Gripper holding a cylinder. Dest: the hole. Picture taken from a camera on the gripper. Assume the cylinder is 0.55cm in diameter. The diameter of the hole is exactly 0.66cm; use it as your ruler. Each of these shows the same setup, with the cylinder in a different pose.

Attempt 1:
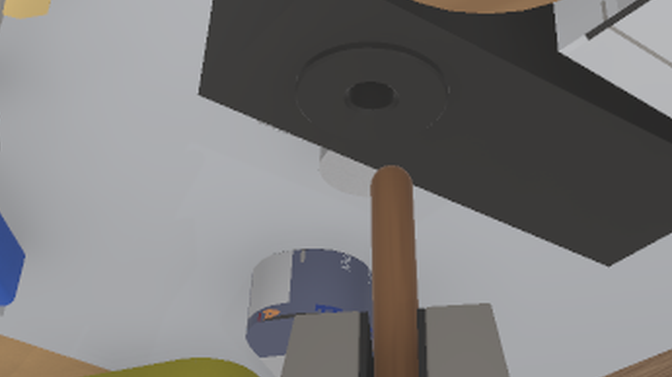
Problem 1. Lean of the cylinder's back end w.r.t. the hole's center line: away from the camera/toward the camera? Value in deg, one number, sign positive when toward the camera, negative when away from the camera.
2
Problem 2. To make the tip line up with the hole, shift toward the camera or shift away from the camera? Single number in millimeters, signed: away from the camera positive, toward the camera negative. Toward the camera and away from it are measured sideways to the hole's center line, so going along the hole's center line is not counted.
2.2
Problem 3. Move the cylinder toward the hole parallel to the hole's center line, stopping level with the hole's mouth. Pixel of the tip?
(392, 89)

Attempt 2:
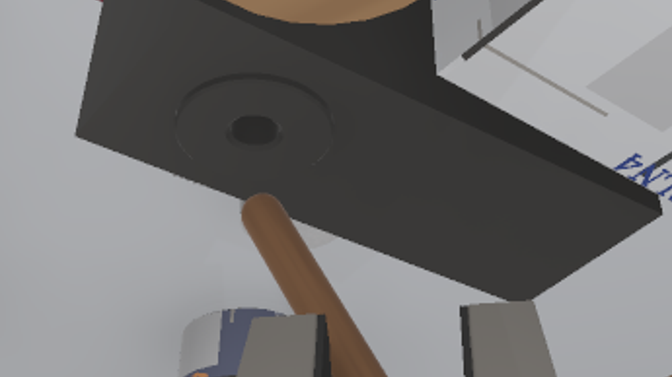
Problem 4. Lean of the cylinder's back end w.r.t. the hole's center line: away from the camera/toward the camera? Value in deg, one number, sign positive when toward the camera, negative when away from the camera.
6
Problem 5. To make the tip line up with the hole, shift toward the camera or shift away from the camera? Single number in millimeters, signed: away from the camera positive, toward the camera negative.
-1.3
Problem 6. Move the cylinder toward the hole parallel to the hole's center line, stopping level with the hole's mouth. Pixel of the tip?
(257, 140)

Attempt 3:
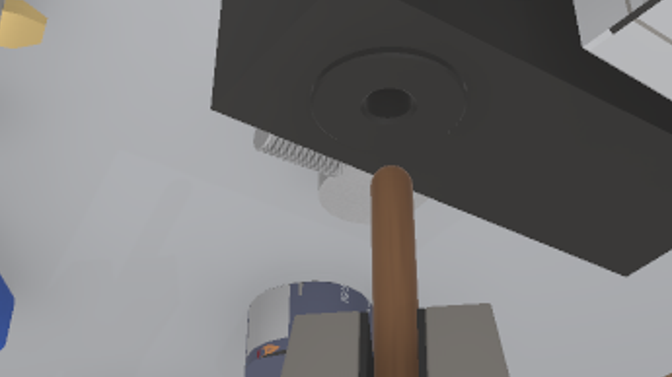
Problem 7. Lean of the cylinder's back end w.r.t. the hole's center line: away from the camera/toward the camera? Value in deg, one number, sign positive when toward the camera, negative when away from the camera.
0
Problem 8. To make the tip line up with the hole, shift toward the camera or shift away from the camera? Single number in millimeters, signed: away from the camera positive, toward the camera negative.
0.0
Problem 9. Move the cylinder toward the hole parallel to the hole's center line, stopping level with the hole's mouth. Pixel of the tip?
(388, 106)

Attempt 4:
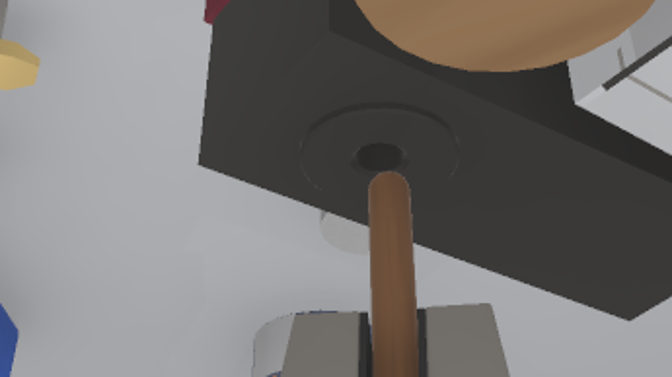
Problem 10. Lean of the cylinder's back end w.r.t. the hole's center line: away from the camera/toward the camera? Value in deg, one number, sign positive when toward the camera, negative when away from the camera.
3
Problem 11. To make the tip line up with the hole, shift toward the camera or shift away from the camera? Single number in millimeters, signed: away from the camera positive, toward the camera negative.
0.6
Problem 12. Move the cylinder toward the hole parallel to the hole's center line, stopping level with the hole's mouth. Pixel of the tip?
(387, 157)
